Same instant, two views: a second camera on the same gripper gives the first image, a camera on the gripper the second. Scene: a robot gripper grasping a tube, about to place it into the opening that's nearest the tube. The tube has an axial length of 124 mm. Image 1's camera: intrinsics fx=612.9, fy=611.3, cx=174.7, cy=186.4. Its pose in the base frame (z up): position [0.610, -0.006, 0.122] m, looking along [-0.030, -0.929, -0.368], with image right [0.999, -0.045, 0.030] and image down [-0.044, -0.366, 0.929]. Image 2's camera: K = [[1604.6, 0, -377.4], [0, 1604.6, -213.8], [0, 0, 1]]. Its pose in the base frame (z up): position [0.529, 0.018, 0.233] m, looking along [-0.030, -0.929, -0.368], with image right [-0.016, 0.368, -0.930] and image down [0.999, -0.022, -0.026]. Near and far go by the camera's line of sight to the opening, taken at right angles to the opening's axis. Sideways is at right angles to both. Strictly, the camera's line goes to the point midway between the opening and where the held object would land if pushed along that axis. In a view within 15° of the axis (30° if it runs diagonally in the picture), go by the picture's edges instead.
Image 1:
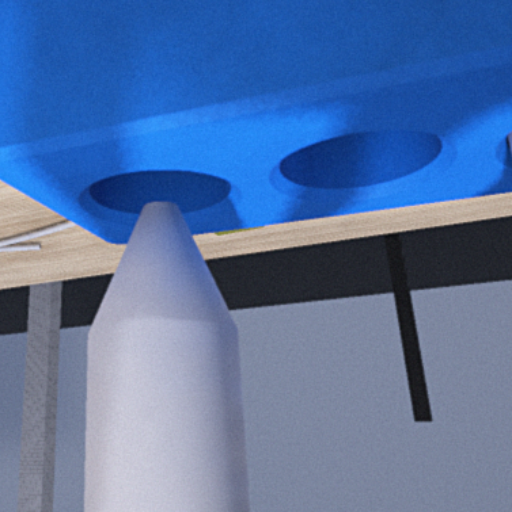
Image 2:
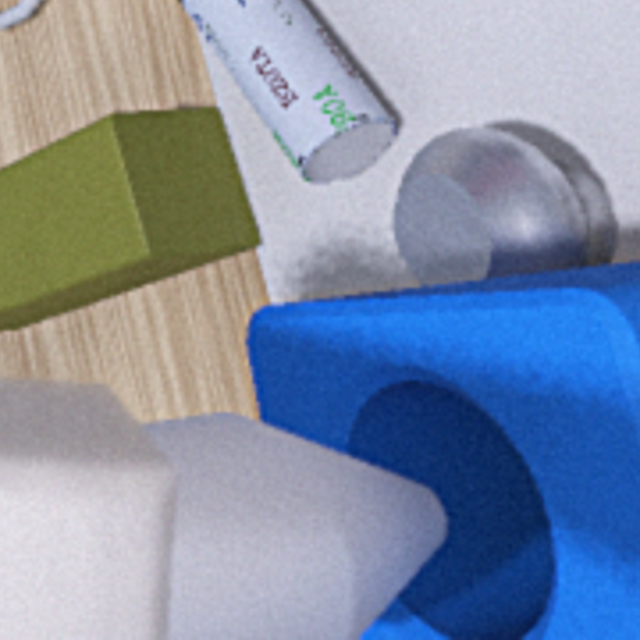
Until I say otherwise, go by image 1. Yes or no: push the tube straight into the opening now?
Yes. It's lined up and straight, so slide it straight in.

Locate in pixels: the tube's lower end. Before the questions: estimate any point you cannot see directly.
[160, 207]

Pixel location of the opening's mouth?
[160, 201]

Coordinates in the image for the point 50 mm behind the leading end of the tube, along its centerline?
[167, 496]

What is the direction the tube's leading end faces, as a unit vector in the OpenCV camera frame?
[-0.03, -0.93, 0.36]

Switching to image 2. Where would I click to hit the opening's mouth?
[429, 513]

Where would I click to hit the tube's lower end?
[421, 515]

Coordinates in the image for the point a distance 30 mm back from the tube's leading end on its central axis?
[206, 554]

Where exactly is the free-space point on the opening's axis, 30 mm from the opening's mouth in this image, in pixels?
[215, 553]

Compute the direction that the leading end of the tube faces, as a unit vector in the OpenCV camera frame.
[0.93, 0.03, 0.36]

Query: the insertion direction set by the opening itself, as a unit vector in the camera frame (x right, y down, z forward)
[0.93, 0.03, 0.37]

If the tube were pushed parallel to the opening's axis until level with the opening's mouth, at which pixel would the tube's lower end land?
[429, 513]

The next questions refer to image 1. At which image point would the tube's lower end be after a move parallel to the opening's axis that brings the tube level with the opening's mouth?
[160, 201]

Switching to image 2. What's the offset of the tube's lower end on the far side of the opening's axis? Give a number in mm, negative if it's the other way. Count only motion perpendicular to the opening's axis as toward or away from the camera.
0.0

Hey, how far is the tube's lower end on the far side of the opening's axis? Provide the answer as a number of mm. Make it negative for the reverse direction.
0.0
